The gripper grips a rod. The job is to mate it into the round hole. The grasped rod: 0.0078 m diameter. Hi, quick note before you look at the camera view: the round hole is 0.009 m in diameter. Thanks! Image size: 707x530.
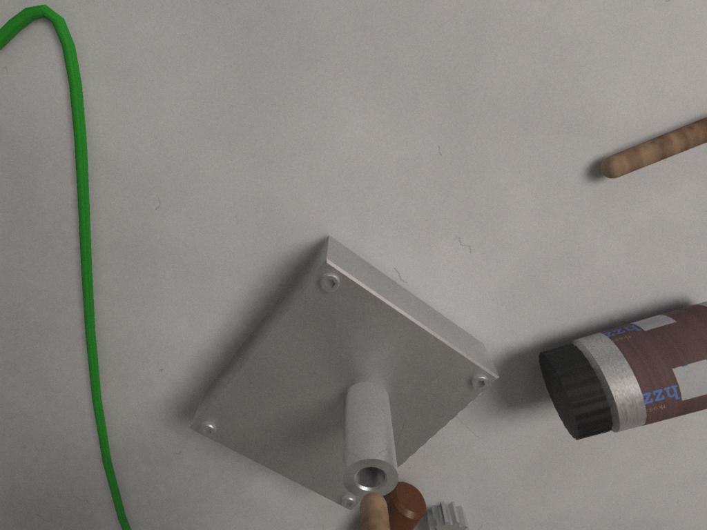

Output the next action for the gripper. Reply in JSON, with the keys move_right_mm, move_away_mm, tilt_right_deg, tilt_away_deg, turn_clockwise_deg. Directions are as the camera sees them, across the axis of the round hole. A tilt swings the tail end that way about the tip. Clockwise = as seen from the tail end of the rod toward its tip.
{"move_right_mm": -0.3, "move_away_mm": 1.6, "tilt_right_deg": -2, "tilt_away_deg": -1, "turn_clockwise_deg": 0}

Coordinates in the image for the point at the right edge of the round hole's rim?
[385, 478]

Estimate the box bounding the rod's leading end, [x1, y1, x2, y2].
[366, 491, 378, 499]

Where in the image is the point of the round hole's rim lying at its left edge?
[355, 479]

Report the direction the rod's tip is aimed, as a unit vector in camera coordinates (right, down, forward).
[-0.04, -0.43, 0.90]

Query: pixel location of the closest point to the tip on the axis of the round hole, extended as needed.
[371, 499]

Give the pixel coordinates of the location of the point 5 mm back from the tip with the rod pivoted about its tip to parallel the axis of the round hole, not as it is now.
[373, 511]

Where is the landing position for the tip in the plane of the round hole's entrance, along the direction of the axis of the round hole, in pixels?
[371, 475]
